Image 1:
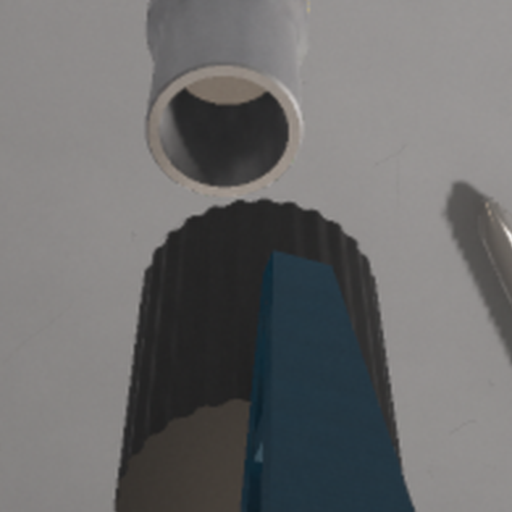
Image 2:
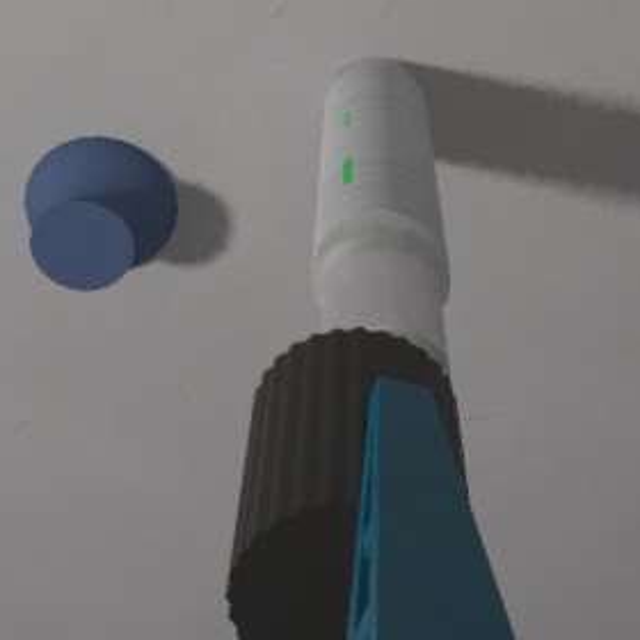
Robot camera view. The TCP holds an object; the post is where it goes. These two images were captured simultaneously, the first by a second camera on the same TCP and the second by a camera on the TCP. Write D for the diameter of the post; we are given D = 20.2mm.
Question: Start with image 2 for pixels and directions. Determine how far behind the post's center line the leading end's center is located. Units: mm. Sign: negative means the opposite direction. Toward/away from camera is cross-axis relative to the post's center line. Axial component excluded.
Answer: -10
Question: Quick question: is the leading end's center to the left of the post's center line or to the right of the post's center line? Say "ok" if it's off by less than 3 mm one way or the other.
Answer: Left
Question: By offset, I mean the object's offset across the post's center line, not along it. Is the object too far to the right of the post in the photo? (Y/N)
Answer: N
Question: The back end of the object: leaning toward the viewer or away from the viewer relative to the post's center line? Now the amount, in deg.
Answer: 0°
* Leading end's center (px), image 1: (259, 297)
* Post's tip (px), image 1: (224, 132)
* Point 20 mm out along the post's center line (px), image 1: (219, 244)
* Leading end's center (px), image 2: (355, 413)
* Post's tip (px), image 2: (384, 383)
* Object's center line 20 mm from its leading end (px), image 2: (353, 546)
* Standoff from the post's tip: 17 mm
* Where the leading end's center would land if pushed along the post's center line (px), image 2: (355, 327)
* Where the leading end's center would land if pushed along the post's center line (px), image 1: (258, 198)
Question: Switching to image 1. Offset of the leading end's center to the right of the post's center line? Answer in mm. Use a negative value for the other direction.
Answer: 4
